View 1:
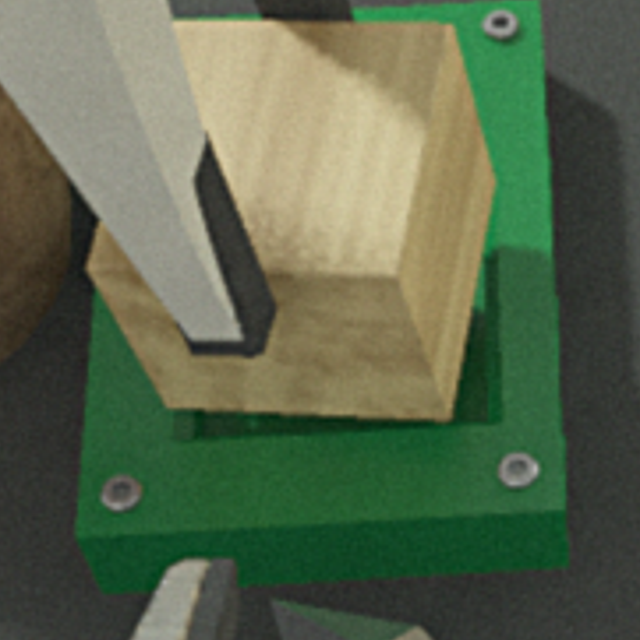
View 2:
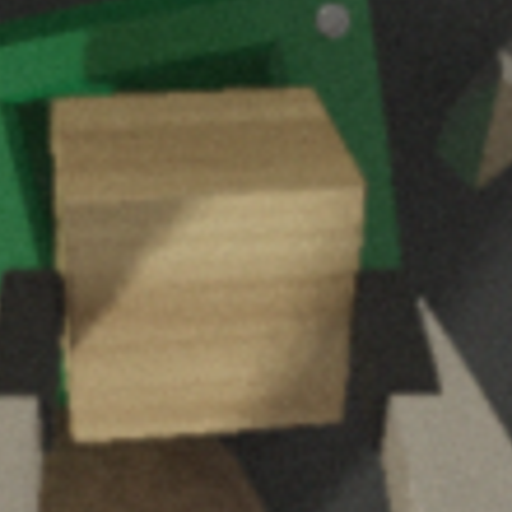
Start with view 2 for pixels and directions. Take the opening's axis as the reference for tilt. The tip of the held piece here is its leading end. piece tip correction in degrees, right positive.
2
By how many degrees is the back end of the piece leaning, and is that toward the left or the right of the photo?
2°, toward the right.
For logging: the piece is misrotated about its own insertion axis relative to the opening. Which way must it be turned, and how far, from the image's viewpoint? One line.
counterclockwise 11 degrees
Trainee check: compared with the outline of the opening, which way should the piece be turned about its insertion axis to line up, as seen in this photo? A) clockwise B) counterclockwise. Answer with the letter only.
B
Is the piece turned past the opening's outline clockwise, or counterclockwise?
clockwise
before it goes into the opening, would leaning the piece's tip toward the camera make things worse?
yes
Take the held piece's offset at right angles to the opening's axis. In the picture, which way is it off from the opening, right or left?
right
